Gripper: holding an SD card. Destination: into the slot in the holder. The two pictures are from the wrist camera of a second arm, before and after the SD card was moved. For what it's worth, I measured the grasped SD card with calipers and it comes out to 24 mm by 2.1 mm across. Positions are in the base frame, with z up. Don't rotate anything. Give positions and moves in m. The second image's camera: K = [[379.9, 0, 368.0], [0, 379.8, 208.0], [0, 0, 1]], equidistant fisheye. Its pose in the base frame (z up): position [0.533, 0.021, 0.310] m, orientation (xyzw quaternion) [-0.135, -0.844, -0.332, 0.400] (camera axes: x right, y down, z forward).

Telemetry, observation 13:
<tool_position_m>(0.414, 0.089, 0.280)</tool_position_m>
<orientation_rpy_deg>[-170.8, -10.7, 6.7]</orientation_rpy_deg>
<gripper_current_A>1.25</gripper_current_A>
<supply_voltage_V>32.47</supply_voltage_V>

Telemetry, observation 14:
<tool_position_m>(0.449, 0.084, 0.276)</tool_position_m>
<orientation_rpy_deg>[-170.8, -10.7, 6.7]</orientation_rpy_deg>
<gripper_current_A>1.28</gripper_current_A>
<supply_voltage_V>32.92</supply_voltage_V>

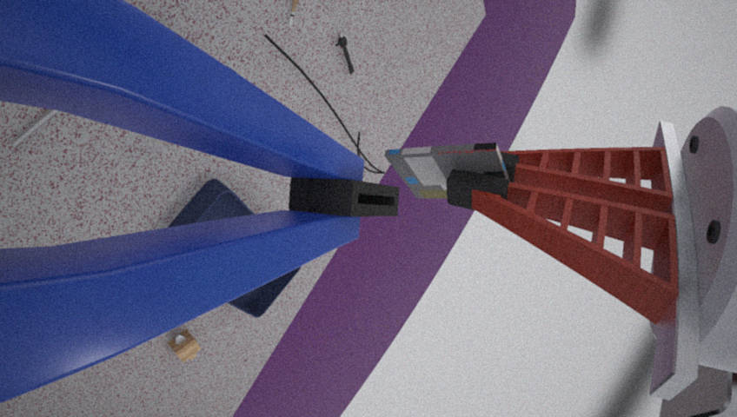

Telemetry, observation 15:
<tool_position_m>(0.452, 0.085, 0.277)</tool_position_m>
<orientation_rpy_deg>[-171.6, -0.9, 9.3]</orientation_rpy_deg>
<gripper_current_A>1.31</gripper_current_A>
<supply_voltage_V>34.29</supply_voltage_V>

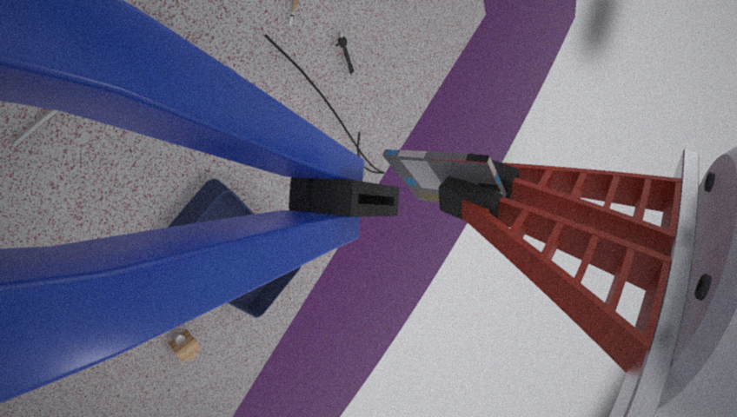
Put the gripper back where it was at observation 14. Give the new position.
(0.449, 0.084, 0.276)
